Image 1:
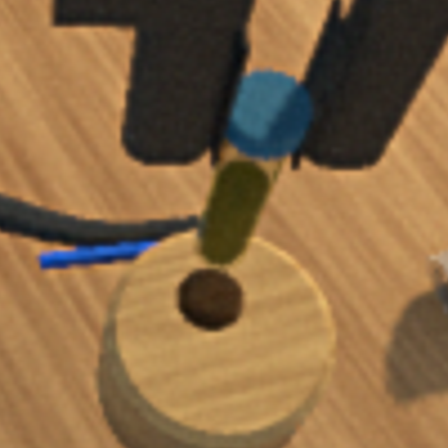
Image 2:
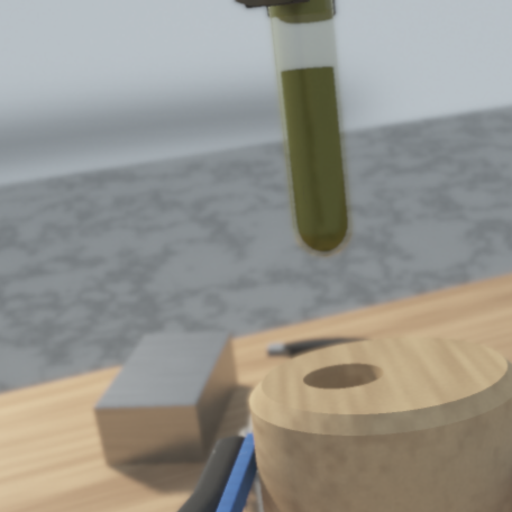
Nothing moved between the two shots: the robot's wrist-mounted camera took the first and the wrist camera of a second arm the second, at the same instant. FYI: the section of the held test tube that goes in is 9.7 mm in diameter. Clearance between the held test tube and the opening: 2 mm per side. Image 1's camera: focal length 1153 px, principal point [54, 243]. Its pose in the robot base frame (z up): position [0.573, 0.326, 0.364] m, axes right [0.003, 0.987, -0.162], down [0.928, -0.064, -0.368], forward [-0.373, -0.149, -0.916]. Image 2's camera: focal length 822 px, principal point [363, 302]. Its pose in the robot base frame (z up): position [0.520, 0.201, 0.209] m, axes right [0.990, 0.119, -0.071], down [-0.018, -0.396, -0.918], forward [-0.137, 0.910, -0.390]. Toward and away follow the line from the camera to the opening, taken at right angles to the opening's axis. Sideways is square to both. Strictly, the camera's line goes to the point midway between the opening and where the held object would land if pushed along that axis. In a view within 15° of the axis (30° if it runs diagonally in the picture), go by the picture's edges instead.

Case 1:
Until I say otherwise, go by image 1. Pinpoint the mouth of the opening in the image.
[210, 299]
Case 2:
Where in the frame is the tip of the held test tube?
[217, 254]
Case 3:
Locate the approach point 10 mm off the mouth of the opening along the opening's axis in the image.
[217, 279]
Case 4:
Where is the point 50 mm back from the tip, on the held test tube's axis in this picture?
[266, 115]
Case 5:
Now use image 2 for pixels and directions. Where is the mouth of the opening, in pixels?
[343, 375]
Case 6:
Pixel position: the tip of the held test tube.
[325, 256]
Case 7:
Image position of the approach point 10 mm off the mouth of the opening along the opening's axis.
[337, 318]
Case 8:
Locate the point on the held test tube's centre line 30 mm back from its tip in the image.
[306, 64]
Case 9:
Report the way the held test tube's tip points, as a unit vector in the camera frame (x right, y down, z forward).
[0.09, 0.97, 0.22]
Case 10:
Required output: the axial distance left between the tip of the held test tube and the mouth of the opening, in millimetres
21 mm
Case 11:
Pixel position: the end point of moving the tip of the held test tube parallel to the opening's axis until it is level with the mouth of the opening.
[338, 378]
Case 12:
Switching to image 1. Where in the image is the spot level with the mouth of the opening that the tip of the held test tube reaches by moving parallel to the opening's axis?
[202, 296]
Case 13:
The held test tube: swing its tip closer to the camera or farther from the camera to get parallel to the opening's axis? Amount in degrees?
Closer, 0.2°
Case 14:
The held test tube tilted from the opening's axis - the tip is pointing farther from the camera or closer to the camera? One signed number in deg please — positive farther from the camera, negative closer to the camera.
0.2
